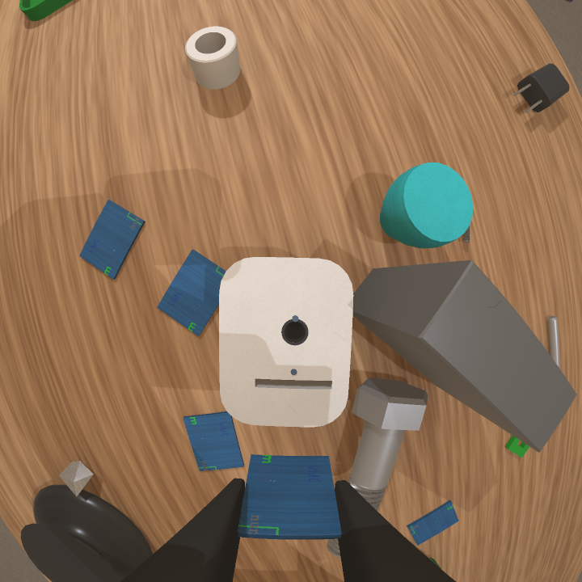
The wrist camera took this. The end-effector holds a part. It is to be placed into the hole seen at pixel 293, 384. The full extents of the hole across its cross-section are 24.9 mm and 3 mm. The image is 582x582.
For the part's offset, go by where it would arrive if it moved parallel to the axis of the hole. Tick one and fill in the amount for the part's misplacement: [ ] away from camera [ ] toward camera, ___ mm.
Away from camera, 21 mm
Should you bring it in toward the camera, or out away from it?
In toward the camera
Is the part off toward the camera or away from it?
away
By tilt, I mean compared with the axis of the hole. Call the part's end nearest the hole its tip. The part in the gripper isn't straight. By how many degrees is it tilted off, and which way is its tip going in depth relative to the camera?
7°, tip toward the camera
